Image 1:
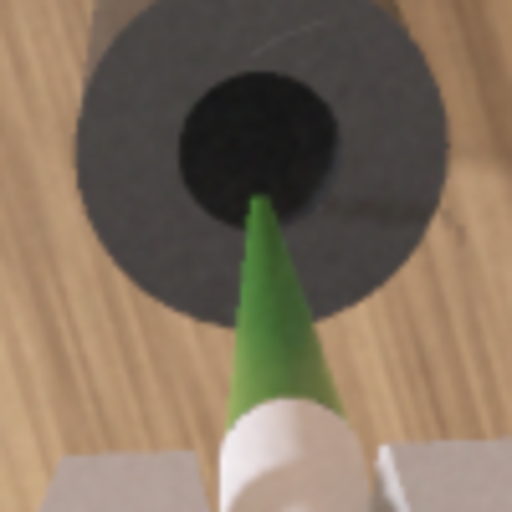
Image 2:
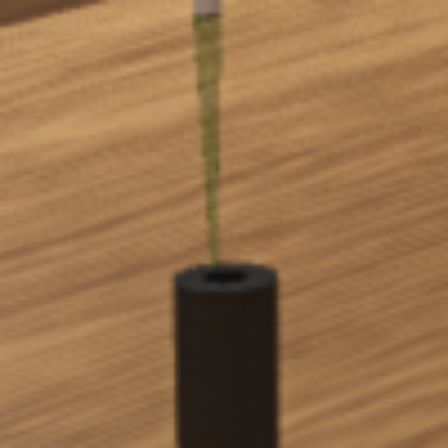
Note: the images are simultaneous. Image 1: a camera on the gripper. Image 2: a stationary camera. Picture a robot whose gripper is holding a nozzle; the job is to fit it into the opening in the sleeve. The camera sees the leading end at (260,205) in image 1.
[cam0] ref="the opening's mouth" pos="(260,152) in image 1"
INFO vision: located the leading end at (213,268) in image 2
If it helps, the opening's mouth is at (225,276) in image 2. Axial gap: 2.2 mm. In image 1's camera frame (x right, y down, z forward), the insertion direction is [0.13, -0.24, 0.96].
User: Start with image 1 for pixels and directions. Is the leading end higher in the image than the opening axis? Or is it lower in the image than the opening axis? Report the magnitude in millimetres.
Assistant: 2.8 mm lower
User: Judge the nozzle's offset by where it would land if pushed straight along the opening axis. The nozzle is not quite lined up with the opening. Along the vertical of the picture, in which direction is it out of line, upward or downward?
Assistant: Downward
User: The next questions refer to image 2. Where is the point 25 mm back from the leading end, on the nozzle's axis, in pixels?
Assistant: (210,149)
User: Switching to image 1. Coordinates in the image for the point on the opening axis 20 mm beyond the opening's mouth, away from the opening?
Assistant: (271,223)
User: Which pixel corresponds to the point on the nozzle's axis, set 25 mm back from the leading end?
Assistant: (272,309)
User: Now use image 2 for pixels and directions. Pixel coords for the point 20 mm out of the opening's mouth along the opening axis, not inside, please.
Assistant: (223,181)
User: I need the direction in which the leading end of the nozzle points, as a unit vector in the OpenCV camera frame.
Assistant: [0.08, 0.89, 0.44]
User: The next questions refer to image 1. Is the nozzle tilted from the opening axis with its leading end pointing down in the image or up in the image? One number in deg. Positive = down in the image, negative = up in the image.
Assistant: -0.3
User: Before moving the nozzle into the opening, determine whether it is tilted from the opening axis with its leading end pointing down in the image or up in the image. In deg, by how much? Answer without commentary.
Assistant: 0.3° up
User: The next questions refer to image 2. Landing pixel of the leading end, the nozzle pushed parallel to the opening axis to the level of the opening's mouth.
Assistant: (213,279)
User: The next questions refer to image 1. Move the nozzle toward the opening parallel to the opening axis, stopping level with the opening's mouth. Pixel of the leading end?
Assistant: (259,197)
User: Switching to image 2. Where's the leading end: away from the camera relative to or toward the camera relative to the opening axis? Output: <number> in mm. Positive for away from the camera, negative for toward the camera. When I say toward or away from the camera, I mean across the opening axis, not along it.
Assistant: -1.4
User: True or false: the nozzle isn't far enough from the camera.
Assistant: True
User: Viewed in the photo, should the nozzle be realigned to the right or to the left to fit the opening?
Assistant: Right
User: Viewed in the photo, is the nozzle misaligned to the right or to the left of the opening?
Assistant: Left
